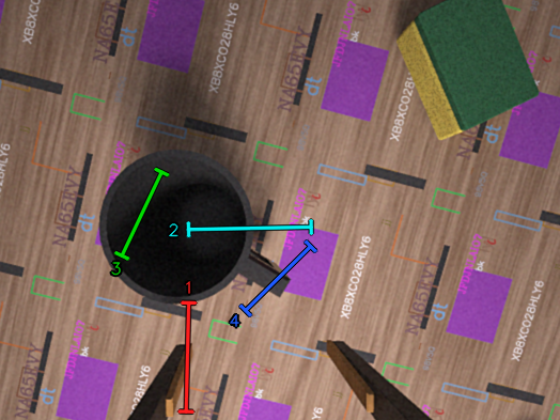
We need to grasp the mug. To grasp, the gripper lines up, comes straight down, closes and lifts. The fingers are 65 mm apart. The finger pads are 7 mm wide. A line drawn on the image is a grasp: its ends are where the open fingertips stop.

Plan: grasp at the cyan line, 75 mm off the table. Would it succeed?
Yes.
